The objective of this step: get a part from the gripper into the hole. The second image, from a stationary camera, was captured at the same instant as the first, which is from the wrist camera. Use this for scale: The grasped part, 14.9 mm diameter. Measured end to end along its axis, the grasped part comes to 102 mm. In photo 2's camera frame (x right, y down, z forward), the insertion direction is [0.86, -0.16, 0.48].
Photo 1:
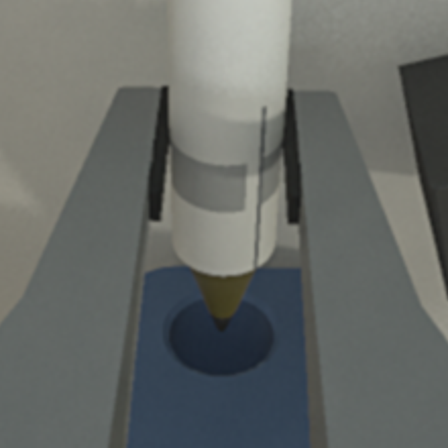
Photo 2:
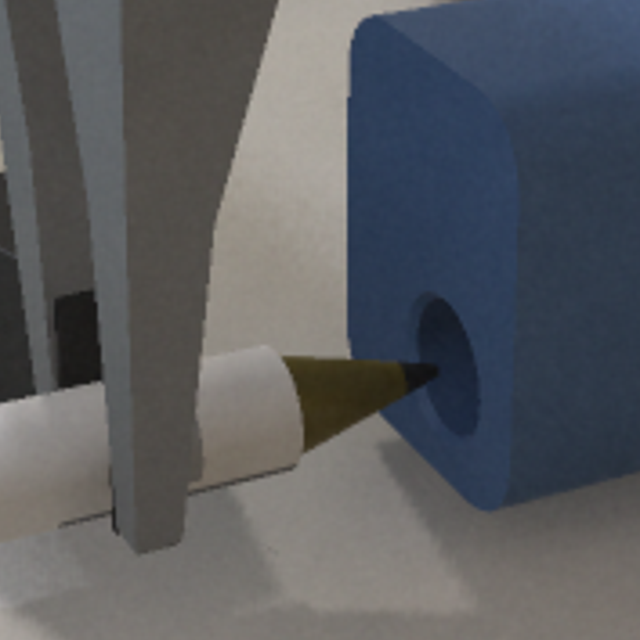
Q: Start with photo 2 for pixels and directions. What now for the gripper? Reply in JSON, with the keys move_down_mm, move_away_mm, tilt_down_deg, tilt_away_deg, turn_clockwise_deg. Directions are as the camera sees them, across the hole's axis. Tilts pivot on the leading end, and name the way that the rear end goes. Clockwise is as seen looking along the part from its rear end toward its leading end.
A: {"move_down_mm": 0.0, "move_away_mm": 0.0, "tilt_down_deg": 0, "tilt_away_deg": 0, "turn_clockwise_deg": 0}
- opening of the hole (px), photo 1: (221, 330)
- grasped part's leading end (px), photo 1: (221, 328)
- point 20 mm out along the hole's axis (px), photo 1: (223, 246)
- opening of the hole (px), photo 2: (442, 369)
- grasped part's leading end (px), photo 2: (437, 370)
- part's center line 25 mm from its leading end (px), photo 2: (243, 416)
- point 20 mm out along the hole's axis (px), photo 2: (289, 405)
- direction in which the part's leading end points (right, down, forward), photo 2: [0.86, -0.16, 0.48]
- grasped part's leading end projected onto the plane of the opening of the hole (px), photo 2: (442, 369)
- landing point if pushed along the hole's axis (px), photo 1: (221, 330)
